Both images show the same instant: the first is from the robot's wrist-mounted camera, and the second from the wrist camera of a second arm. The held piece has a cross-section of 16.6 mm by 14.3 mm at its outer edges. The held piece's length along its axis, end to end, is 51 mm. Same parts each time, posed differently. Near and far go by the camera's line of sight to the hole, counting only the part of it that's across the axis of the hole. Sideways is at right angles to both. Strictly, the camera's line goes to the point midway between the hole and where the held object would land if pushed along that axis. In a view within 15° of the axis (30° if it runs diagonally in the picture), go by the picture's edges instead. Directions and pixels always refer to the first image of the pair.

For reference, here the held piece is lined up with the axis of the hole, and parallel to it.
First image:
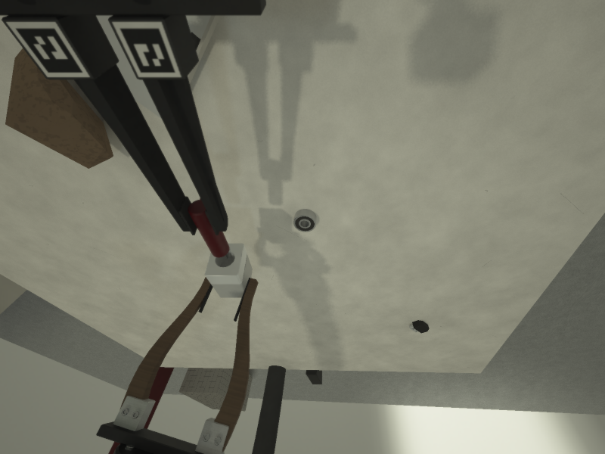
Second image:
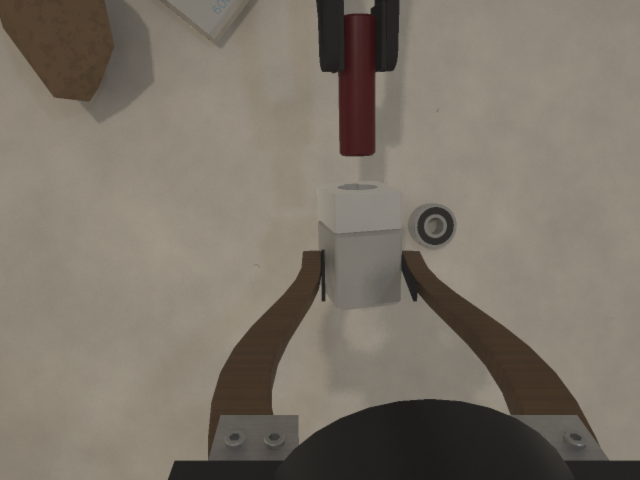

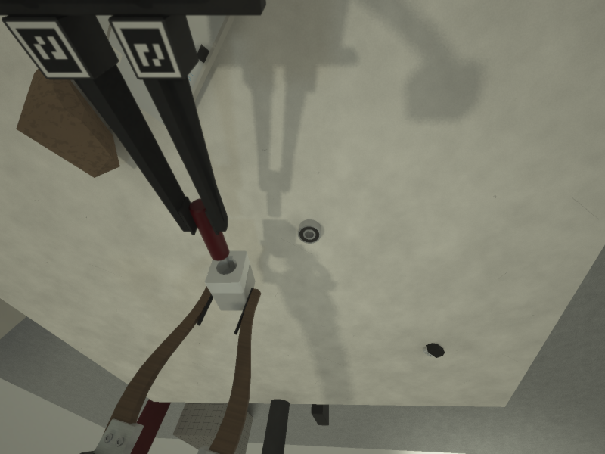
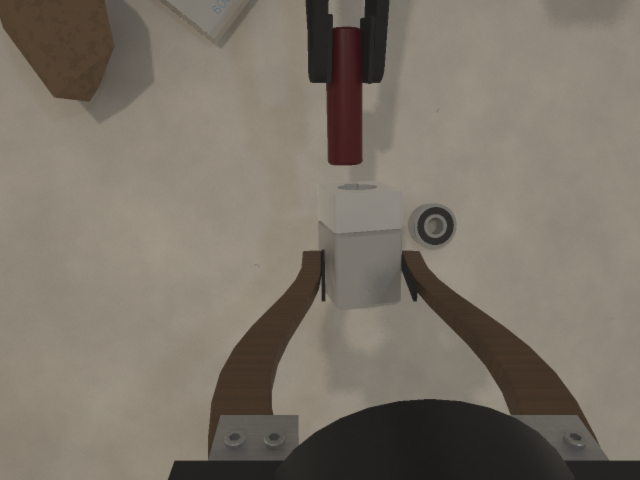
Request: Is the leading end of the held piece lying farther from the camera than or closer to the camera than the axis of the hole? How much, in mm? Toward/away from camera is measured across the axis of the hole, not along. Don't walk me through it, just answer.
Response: farther, 6 mm

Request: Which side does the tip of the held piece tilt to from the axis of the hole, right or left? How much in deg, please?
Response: 0 deg

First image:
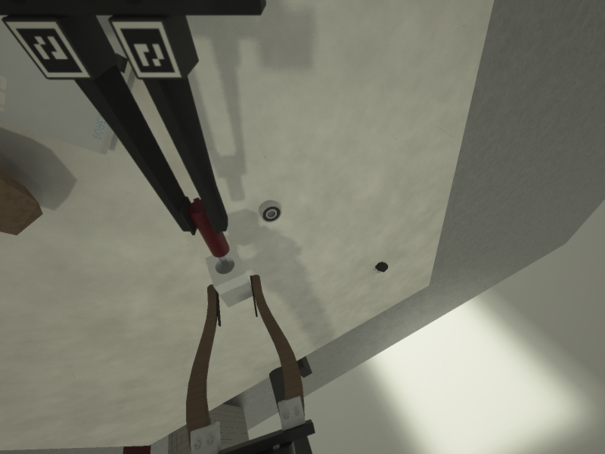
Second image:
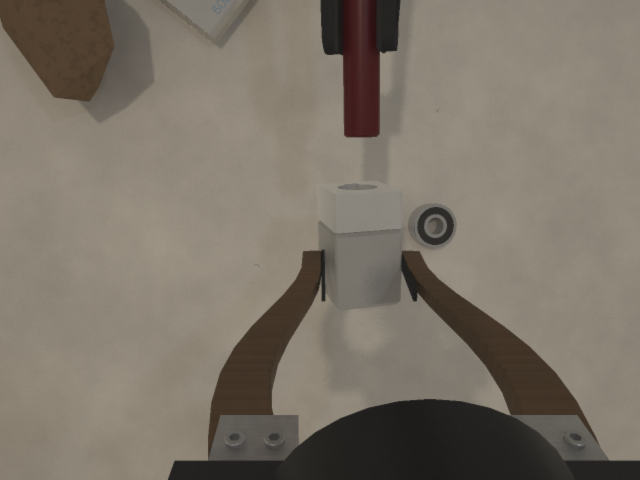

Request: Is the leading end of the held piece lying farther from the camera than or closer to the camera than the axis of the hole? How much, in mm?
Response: farther, 1 mm

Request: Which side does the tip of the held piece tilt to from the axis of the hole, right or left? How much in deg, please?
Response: 0 deg

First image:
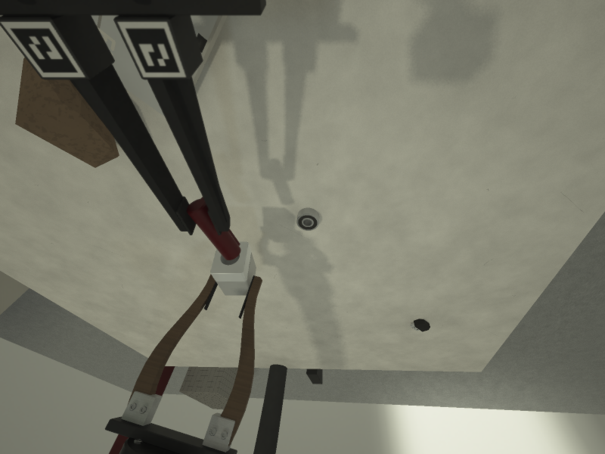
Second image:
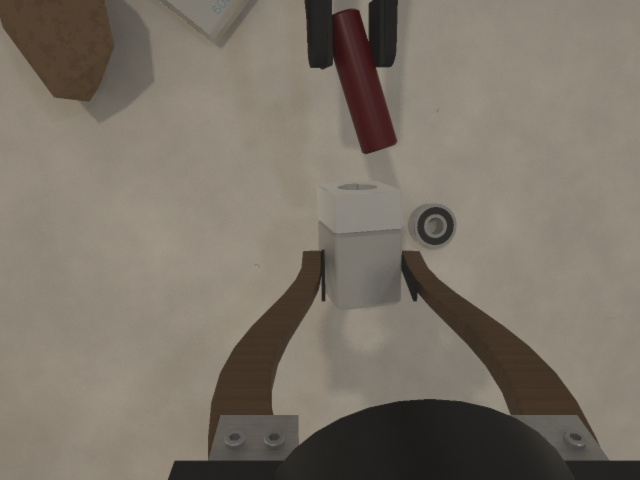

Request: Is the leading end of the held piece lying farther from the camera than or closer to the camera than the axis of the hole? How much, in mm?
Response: closer, 9 mm

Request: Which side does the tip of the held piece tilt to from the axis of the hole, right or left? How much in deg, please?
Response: right, 10 deg
